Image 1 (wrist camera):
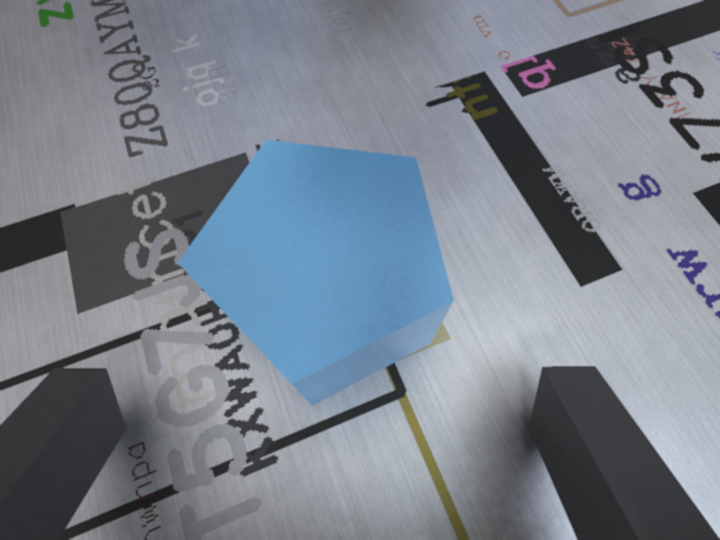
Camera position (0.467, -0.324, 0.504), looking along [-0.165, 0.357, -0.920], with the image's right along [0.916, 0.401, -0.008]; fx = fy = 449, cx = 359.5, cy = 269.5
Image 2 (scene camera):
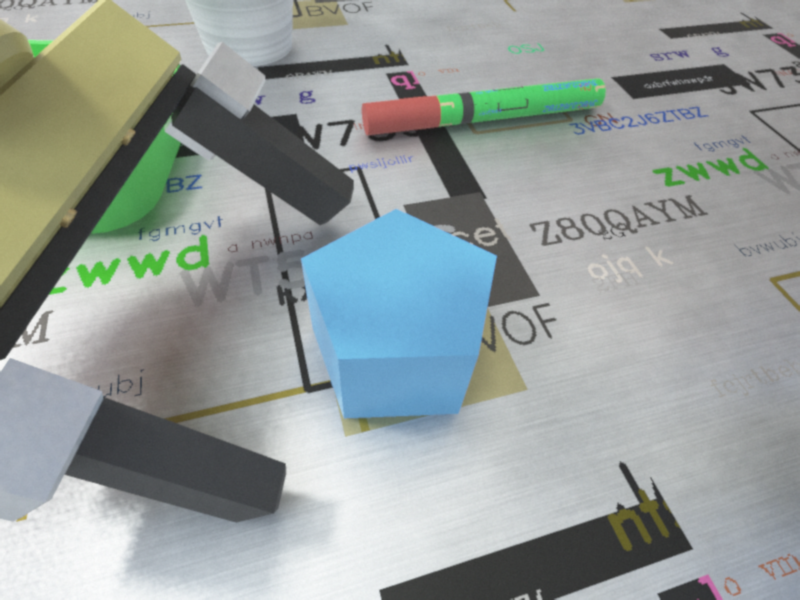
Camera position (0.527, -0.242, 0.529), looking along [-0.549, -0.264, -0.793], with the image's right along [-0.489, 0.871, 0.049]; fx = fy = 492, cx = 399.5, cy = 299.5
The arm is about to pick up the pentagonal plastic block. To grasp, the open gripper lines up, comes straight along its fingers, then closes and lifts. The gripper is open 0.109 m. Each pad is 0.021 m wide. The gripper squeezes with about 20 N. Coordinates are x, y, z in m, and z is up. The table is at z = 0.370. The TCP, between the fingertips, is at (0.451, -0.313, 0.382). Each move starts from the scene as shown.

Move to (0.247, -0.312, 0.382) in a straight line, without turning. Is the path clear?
No.

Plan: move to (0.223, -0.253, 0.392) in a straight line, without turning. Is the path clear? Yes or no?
No

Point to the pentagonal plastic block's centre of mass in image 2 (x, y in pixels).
(399, 318)

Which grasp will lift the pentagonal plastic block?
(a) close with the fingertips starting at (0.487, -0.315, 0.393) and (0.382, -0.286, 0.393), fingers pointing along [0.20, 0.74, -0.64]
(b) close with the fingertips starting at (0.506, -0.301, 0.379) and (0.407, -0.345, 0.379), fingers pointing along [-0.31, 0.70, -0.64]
(a)

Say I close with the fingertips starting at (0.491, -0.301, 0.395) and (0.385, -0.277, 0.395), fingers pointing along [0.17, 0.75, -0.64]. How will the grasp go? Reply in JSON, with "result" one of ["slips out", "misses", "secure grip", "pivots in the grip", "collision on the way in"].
{"result": "secure grip"}

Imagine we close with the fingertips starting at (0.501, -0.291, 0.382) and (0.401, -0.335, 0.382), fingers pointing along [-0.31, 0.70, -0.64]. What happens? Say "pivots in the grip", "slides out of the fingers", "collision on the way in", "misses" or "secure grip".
slides out of the fingers
